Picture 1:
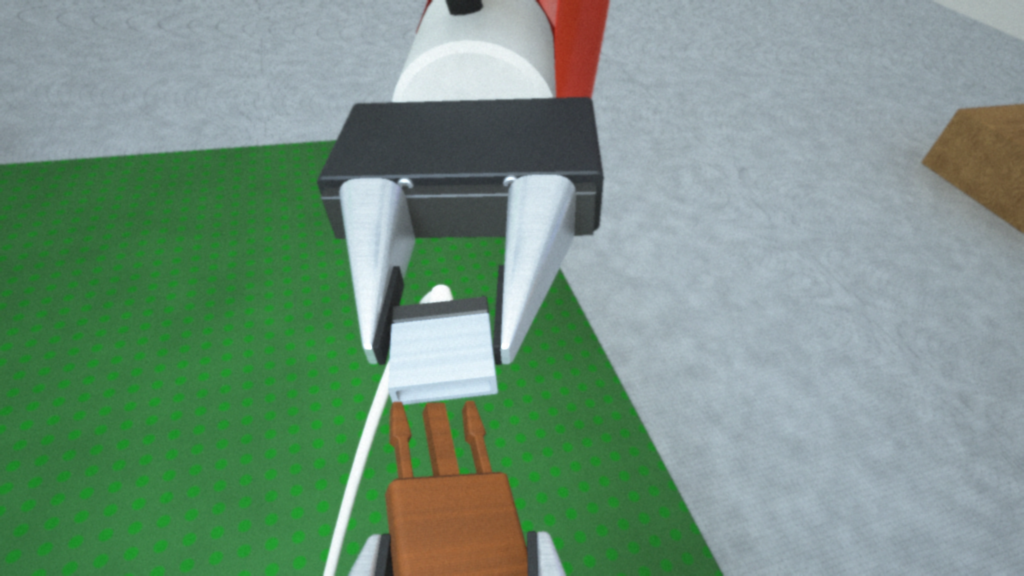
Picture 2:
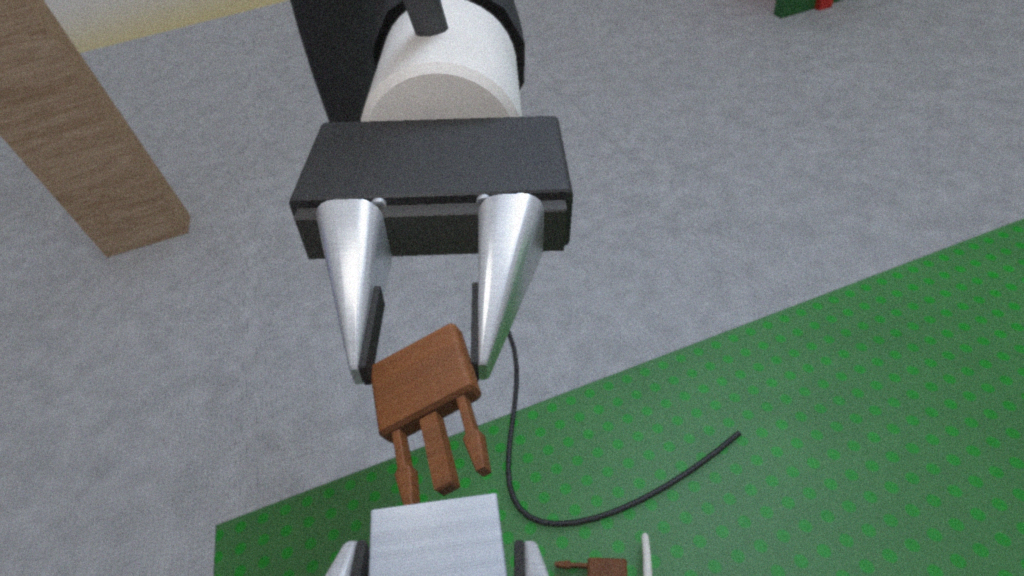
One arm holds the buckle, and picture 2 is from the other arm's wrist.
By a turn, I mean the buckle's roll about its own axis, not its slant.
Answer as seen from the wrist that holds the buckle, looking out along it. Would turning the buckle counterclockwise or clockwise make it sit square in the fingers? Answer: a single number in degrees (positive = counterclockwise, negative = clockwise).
22.9
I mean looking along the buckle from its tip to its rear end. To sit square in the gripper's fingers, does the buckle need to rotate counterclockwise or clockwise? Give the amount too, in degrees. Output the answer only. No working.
Clockwise, 22.9°
